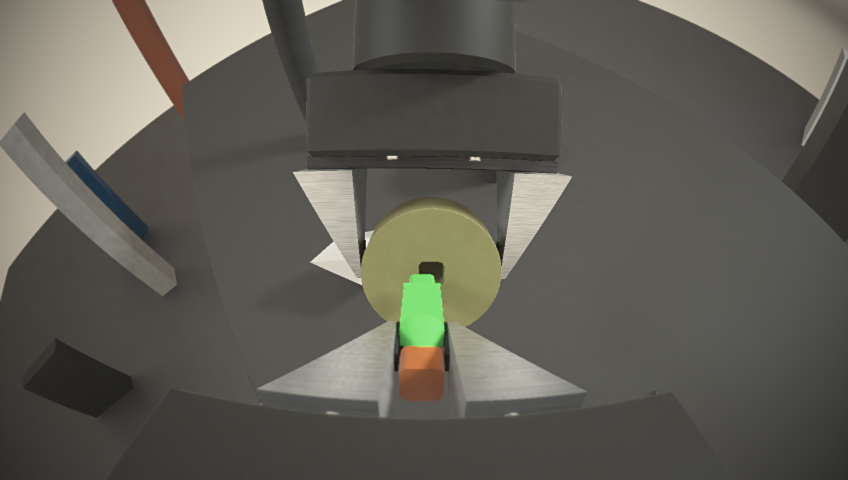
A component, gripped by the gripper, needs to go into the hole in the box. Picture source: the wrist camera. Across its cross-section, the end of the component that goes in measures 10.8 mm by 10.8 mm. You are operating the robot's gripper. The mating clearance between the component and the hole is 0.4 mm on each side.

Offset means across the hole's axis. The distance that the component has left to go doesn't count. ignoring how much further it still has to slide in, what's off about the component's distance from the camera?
it's too far
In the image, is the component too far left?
Yes
